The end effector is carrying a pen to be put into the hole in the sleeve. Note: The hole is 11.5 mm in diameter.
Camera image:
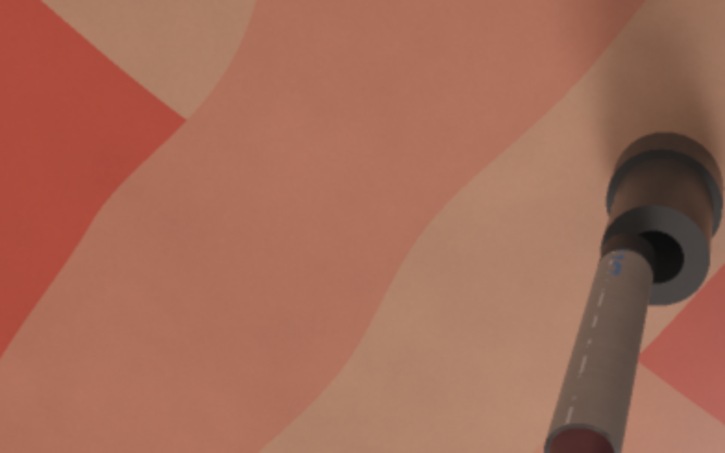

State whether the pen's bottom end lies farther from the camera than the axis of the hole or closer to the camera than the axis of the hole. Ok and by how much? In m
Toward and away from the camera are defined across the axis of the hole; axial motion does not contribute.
closer, 0.0002 m

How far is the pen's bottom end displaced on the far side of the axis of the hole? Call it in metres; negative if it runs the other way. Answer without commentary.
-0.0002

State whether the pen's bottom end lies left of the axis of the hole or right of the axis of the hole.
left
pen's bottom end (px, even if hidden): (629, 255)
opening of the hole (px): (655, 257)
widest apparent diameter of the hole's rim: 59 px
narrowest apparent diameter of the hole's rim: 52 px
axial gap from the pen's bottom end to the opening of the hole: 0.0024 m
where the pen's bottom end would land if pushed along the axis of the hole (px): (630, 250)
